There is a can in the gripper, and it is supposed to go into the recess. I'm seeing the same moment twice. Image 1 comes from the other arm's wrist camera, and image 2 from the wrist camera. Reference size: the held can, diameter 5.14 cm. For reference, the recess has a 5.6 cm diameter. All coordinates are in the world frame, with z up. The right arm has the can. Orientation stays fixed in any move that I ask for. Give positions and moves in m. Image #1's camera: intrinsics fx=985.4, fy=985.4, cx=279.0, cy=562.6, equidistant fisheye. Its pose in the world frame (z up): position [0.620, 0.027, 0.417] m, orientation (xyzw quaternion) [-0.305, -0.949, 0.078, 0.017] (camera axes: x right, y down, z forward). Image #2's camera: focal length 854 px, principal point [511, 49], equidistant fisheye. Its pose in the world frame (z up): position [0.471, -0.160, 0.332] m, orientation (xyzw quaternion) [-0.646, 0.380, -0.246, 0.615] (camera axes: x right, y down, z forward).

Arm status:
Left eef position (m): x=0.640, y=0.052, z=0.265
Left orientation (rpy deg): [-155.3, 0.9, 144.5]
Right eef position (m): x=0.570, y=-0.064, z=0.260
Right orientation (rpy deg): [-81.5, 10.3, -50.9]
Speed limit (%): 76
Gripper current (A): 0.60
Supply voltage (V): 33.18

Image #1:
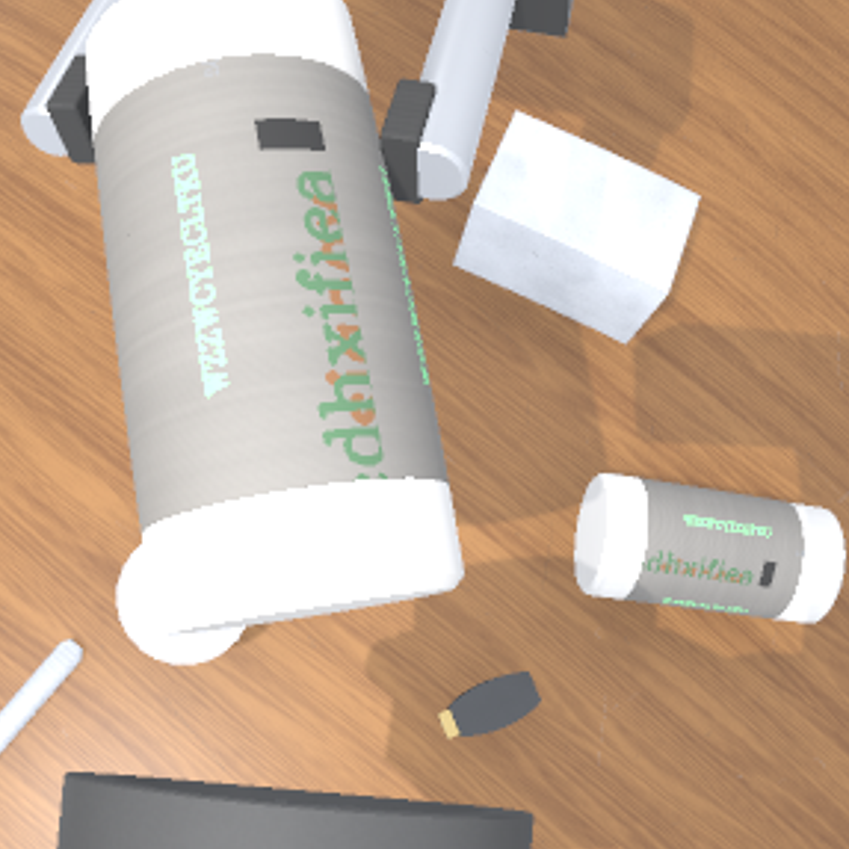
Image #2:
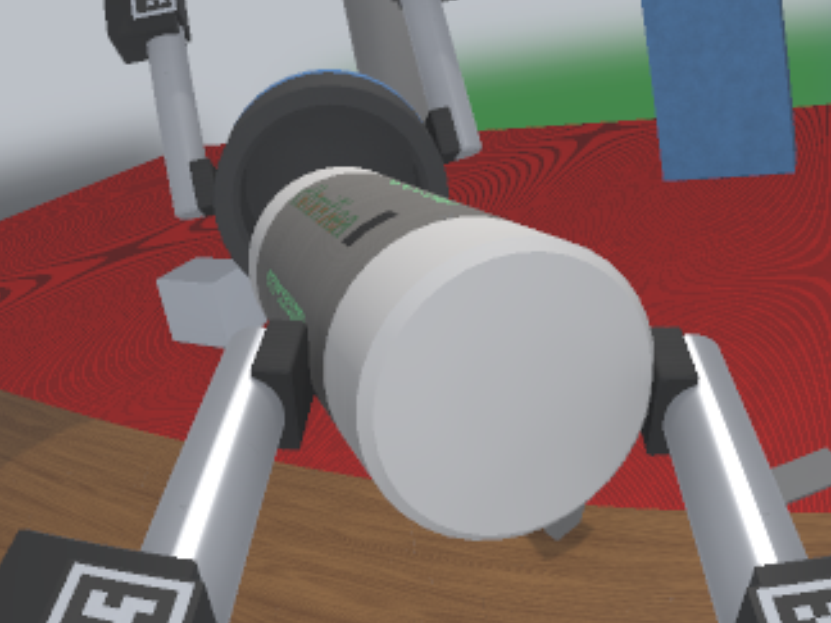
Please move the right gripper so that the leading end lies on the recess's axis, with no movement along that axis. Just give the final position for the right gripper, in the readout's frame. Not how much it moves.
x=0.569, y=-0.064, z=0.267

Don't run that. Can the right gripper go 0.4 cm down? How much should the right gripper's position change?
x=0.000, y=0.000, z=-0.004

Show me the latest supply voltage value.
33.18 V
